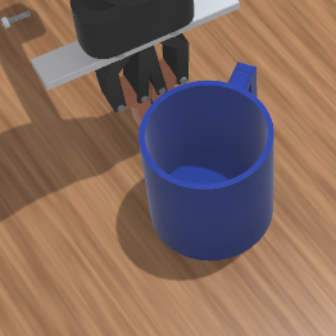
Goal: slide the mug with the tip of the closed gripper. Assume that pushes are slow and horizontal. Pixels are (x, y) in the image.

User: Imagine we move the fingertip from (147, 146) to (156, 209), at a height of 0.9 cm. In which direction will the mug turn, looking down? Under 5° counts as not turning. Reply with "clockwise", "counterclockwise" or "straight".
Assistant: counterclockwise
